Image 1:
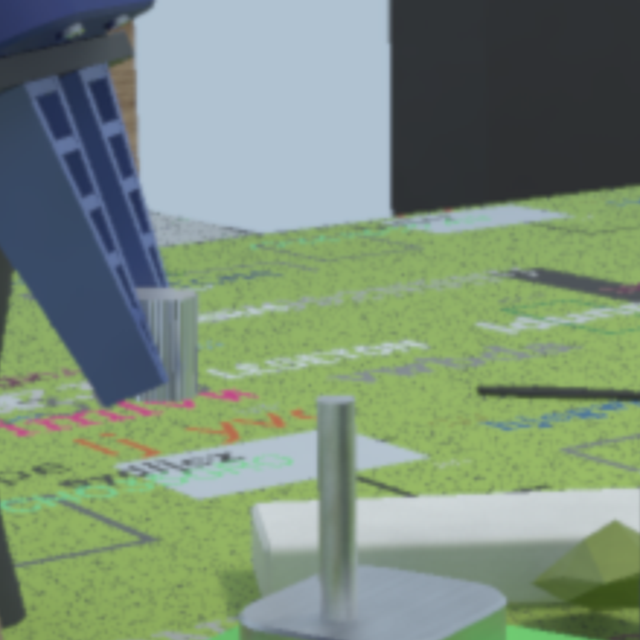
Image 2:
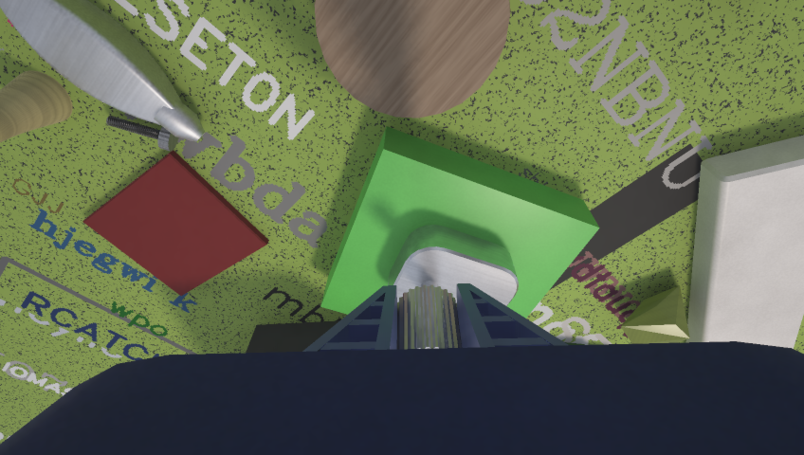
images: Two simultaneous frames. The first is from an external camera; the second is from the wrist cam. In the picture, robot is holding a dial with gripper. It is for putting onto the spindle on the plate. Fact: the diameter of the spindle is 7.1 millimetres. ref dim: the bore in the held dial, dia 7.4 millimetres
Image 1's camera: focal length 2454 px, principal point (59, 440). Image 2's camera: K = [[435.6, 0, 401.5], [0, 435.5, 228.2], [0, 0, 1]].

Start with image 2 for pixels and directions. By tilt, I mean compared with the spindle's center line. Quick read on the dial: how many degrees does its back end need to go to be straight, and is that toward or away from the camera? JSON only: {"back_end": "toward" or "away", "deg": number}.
{"back_end": "toward", "deg": 2}
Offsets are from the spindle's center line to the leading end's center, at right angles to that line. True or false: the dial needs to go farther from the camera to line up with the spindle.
True
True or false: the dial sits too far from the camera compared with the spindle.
False
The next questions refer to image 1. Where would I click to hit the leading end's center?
(155, 394)
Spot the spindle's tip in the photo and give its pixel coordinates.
(335, 399)
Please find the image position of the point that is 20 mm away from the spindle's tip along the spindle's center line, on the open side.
(334, 291)
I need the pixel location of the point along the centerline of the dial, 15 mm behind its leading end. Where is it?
(156, 314)
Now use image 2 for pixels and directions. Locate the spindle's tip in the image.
(432, 381)
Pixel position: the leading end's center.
(426, 305)
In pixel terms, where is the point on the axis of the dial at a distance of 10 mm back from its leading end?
(428, 336)
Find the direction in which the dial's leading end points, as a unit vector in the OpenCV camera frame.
[0.00, -0.61, 0.79]
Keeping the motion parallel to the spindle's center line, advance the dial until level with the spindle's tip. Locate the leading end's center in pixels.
(426, 303)
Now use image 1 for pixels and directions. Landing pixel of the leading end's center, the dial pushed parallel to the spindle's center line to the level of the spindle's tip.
(155, 397)
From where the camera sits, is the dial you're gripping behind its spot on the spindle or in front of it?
Behind
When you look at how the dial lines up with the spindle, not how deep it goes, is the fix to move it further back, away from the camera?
No
